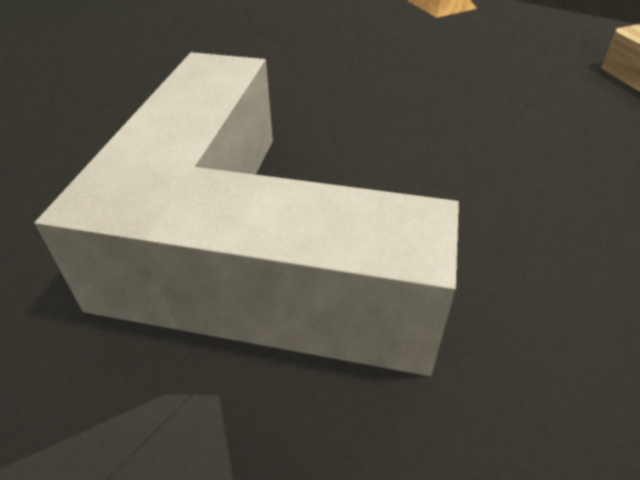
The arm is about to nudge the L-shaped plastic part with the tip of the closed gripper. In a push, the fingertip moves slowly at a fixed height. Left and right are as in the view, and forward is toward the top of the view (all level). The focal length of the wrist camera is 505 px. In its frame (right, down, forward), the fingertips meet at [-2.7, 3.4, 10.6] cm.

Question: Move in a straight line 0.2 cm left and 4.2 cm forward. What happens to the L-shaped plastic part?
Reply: It slides along with almost no turn.
